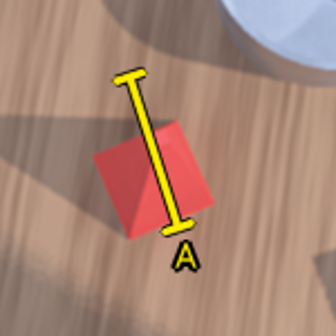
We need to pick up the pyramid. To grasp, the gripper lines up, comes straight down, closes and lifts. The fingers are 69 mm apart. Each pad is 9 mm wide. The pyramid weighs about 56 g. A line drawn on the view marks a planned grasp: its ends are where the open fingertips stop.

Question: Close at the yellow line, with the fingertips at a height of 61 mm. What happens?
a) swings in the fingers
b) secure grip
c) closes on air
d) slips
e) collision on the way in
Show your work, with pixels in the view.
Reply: Open fingertips: (129, 76) and (178, 227)
Way in: clear.
The fingers overlap it by 22 mm from their tips.
Width at the pads: 16 mm
Once gripped, the pads press on it about 15° from head-on.
Weight: about 56 g
Center of mass: (155, 168), 2 mm horizontally from the middle of where it's gripped
The pads can hold that.
Answer: b
